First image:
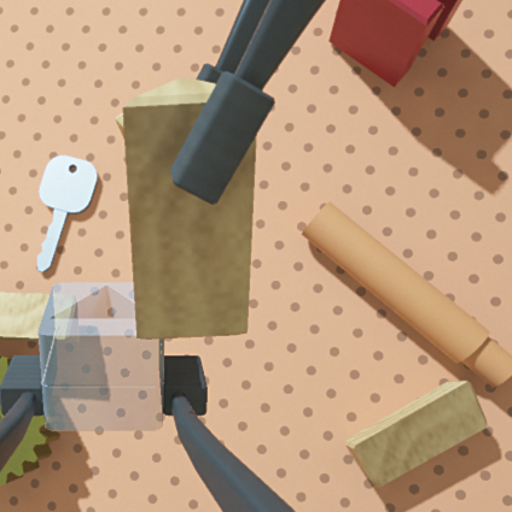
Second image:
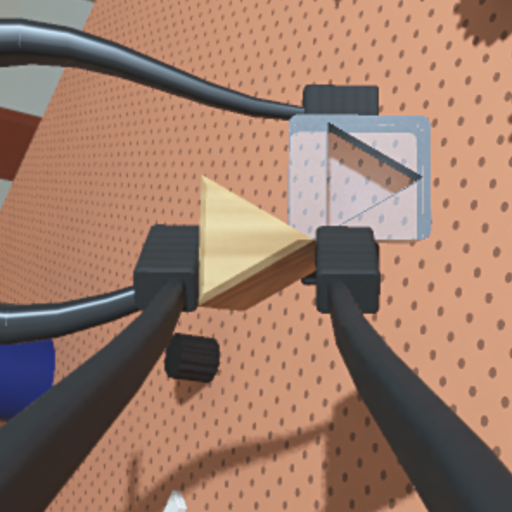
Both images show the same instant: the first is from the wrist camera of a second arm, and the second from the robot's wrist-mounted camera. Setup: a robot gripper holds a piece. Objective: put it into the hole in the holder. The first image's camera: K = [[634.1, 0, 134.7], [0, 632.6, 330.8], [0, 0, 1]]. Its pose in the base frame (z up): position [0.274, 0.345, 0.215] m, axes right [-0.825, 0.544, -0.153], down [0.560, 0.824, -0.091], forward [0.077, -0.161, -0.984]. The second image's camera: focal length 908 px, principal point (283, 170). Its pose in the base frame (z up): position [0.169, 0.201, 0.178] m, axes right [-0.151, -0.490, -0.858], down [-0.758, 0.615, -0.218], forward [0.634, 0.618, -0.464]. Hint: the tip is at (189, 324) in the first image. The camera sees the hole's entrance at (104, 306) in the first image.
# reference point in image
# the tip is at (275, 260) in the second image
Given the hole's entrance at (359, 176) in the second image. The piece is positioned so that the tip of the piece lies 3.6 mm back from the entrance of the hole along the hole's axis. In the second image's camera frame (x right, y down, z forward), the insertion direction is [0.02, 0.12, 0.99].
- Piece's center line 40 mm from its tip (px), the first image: (187, 120)
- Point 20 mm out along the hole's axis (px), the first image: (102, 220)
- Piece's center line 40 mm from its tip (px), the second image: (241, 242)
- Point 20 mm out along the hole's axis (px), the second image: (366, 165)
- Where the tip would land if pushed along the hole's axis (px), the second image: (276, 260)
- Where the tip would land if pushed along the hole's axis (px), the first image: (189, 340)
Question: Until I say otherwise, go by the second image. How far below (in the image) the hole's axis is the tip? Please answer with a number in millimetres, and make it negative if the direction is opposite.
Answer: 17.8
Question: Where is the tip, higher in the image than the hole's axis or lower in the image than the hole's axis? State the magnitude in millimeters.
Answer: Lower, 17.8 mm
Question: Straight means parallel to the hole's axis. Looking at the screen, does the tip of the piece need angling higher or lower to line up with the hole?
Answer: Higher
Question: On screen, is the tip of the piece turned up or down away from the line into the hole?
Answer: down
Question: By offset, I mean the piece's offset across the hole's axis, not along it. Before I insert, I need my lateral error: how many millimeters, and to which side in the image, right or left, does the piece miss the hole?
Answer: 17.7 mm, left
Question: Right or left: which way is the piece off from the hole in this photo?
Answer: It's off to the left.
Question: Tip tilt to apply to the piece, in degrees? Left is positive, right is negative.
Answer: +6°
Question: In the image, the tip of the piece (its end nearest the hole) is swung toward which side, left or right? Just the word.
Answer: right
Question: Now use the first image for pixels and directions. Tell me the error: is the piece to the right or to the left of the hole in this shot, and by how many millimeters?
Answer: To the right, 18.2 millimeters
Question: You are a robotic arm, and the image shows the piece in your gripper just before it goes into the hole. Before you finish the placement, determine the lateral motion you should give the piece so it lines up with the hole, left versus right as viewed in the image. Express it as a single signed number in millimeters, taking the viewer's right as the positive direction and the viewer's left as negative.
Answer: -18.2 mm
